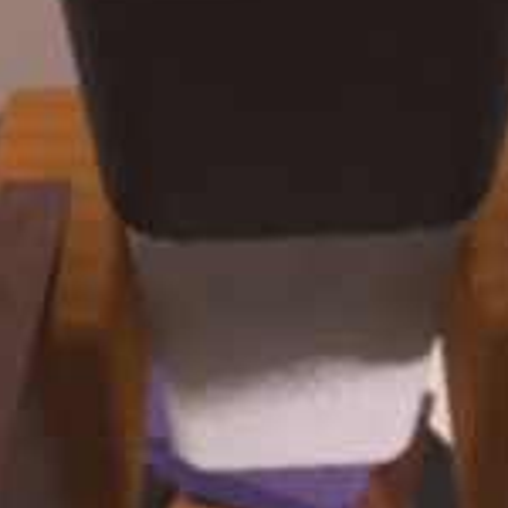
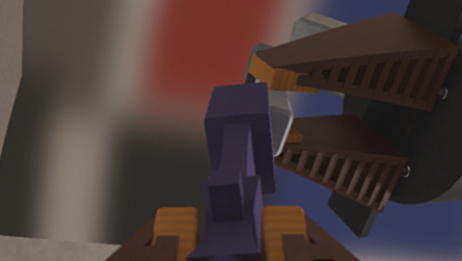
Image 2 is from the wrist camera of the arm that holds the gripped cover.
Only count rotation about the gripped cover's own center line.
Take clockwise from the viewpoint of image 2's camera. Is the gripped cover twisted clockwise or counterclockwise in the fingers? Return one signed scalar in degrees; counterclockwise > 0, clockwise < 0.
7

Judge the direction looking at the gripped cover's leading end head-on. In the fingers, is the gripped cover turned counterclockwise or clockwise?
clockwise

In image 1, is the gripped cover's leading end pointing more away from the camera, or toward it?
toward

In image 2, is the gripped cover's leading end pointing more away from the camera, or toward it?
away

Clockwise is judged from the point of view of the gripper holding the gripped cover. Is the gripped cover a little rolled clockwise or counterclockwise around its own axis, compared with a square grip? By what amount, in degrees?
counterclockwise, 7°

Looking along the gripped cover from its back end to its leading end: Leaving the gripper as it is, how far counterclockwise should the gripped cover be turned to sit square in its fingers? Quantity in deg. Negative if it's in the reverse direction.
-7
